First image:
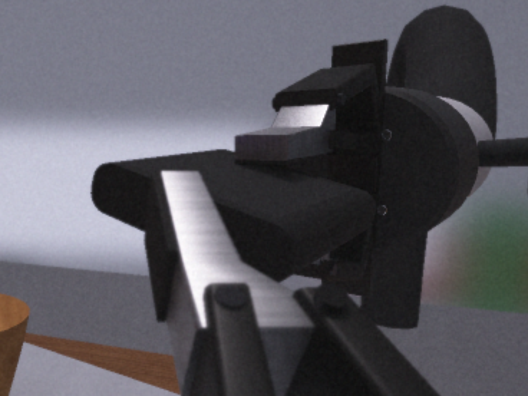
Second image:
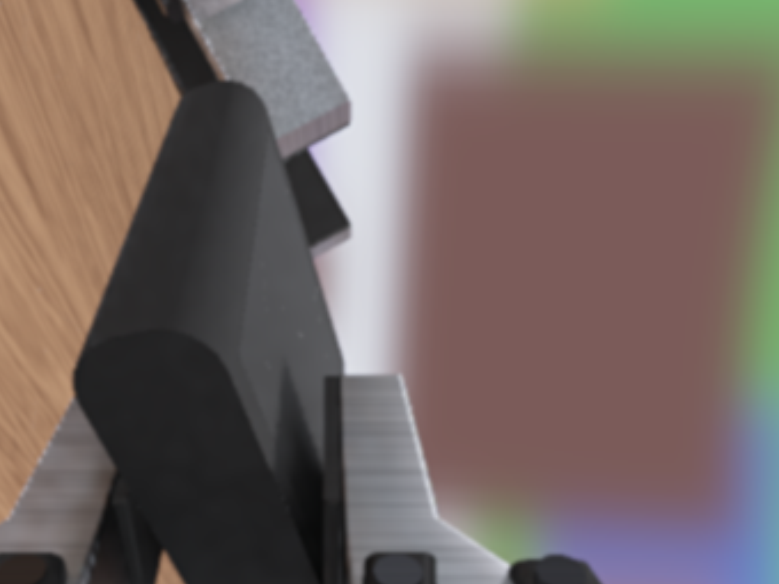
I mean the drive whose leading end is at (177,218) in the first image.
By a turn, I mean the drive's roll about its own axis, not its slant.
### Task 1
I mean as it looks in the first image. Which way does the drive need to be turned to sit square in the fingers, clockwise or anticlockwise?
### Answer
anticlockwise
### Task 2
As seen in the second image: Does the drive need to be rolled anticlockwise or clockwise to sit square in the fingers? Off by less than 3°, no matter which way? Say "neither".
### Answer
clockwise
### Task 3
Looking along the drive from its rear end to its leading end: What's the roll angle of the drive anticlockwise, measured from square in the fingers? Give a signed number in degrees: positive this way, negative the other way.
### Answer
15.2
